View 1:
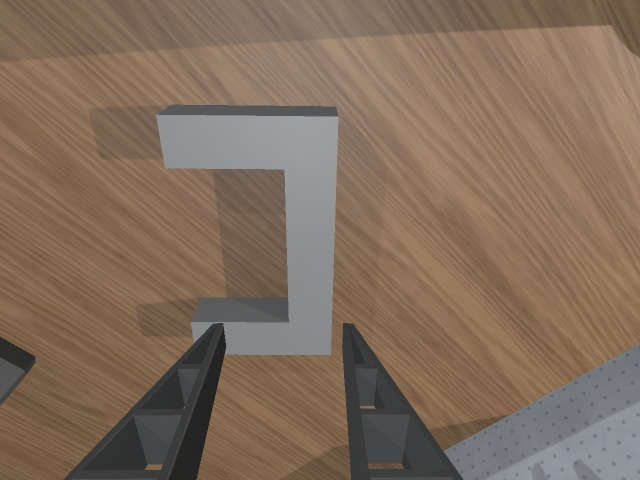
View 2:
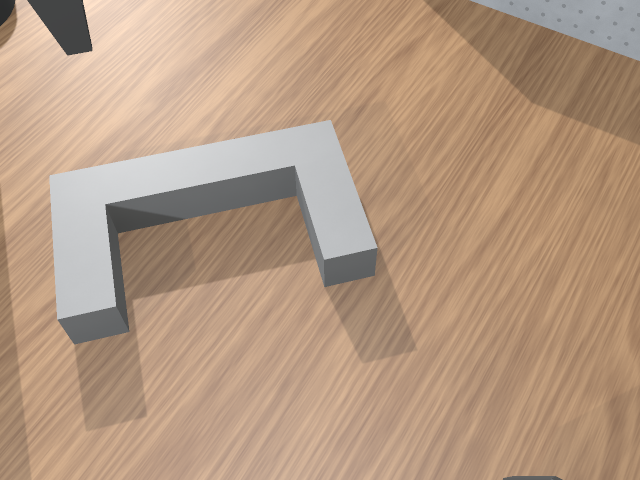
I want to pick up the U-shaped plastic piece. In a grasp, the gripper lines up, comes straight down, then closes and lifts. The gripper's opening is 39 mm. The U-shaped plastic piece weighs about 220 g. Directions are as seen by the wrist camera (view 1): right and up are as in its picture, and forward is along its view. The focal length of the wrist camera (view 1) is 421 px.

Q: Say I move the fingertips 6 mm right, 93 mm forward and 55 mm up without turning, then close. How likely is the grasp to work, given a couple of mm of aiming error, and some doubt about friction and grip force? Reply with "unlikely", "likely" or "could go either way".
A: unlikely

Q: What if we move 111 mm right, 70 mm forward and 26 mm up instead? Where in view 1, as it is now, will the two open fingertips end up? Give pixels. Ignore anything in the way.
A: (481, 251) and (559, 251)

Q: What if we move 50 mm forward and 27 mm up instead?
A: (249, 251) and (336, 251)
